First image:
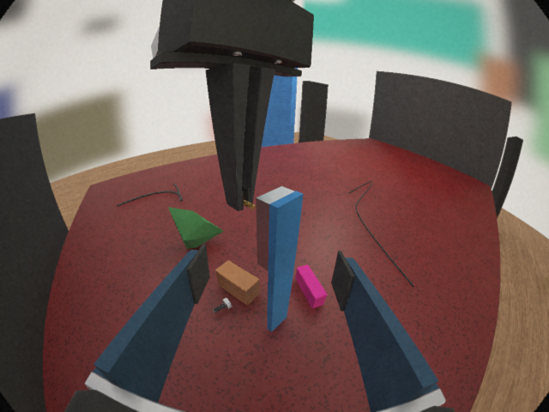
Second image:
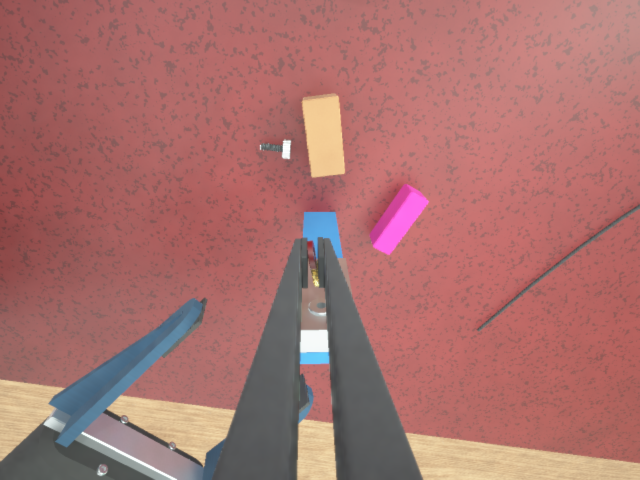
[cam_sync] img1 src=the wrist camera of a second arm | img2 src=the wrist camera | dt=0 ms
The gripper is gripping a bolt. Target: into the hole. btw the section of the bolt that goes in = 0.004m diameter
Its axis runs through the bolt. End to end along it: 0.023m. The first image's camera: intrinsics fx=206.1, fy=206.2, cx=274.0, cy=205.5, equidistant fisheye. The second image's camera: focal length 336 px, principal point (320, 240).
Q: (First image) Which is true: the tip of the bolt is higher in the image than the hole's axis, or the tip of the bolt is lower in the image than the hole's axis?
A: lower
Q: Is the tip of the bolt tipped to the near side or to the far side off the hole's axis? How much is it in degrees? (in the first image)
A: far side, 12 deg
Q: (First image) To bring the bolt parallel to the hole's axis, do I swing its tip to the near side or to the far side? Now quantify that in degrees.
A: near side, 12 deg
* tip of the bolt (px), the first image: (254, 207)
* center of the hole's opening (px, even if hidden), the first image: (265, 210)
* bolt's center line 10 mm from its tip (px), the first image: (244, 202)
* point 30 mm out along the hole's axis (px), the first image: (239, 197)
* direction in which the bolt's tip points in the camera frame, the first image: [0.83, 0.40, -0.39]
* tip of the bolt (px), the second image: (318, 283)
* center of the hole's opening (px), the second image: (321, 305)
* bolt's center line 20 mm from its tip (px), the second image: (310, 248)
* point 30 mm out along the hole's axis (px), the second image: (321, 248)
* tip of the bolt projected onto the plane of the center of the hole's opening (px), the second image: (318, 303)
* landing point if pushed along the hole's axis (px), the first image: (264, 212)
